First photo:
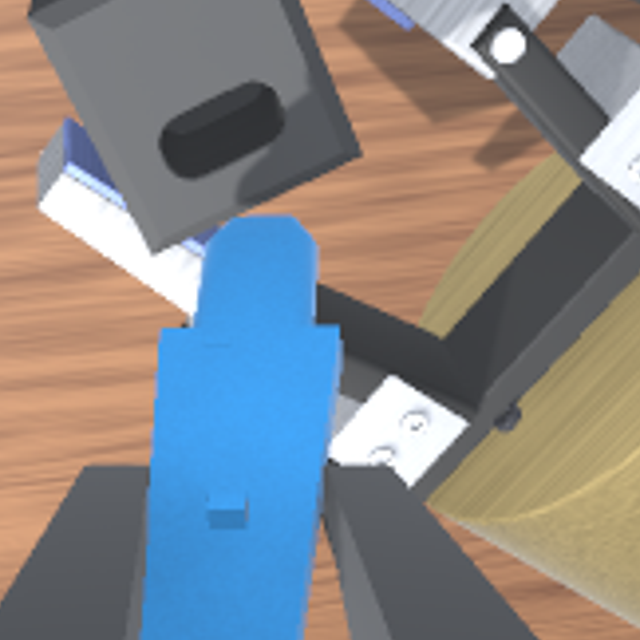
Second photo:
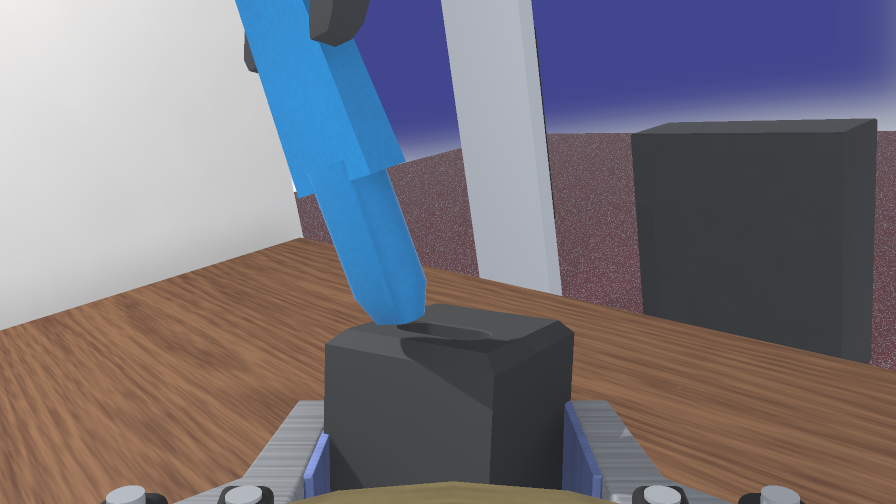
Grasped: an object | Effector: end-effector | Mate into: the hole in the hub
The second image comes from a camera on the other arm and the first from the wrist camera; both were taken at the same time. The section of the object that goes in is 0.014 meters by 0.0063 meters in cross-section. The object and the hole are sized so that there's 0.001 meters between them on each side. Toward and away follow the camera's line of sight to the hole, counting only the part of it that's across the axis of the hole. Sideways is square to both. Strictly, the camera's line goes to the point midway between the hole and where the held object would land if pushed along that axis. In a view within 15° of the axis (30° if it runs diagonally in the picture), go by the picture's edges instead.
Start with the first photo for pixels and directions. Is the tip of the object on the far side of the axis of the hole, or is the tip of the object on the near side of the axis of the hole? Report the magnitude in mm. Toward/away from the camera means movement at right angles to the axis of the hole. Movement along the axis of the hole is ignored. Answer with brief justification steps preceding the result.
The first photo: leading end at (263, 229), hole at (222, 131)
The second photo: leading end at (400, 318), hole at (443, 330)
Let g be the gap along the axis, d the offset away from the first photo's camera, and s the offset to the right in the first photo
s ≈ 0.6 mm
In the first photo it looks 13.1 mm out along the axis: 0.27 g + 0.96 d - 0.01 s = 13.1
In the second photo it looks 1.4 mm out along the axis: 0.97 g - 0.18 d - 0.13 s = 1.4
Solving: g = 3.9 mm, d = 12.6 mm
Answer: far side, 12.6 mm
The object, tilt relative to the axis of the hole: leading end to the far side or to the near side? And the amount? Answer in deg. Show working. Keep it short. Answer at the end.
Leading end at (263, 229)
50 mm back along its center line: (230, 545)
If it were straight, that would be at (331, 413)
The difference has a component of 109.9 px to the far side
At about 9.05 px/mm, that's 109.9 / 9.05 = 12.1 mm
Its back end leans asin(12.1 / 50) = 14° that way, so its leading end points to the near side
Answer: near side, 14 degrees
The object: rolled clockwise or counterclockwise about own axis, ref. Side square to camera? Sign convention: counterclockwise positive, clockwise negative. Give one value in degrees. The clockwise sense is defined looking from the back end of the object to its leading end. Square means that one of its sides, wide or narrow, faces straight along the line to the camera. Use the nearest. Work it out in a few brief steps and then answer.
Across its leading end, its midline runs from (227, 230) to (300, 228)
Square to the camera, that would run from (227, 225) to (300, 232)
So it's rolled about 9° counterclockwise
Answer: 9
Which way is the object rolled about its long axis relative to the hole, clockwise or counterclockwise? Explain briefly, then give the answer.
Across its leading end, its midline runs from (227, 230) to (300, 228)
Matched to the hole, that would run from (230, 239) to (297, 218)
So it's rolled about 19° clockwise
Answer: clockwise
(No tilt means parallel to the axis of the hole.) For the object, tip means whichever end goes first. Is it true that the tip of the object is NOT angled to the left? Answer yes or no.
yes
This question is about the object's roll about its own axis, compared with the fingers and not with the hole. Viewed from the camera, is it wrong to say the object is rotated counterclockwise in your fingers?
No
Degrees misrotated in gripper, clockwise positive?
-6°
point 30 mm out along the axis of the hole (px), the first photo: (250, 207)
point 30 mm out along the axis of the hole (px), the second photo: (450, 146)
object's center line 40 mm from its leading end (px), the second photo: (303, 57)
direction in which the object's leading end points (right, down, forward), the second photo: [0.33, 0.93, 0.15]
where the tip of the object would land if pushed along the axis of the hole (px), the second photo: (399, 344)
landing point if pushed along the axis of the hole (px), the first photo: (259, 219)
